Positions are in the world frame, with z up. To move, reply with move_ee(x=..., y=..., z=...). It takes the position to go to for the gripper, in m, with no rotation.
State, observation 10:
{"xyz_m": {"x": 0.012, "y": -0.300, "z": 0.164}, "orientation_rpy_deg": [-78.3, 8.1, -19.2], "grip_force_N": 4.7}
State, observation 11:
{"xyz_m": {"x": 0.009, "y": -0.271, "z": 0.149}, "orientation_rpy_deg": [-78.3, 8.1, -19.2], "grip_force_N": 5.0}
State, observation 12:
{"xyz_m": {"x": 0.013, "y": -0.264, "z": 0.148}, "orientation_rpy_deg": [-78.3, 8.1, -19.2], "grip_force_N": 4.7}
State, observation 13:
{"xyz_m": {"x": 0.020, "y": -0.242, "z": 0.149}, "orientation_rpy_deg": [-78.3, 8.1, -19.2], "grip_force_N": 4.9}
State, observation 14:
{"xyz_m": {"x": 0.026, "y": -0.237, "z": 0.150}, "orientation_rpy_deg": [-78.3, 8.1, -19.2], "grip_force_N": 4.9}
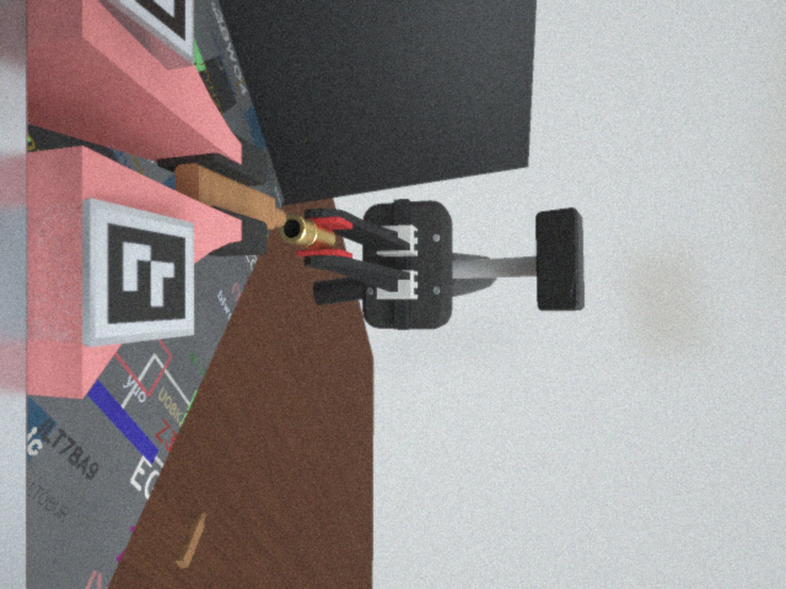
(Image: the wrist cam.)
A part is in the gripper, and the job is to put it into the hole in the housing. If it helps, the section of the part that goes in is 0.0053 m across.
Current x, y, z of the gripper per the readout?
{"x": 0.026, "y": -0.237, "z": 0.150}
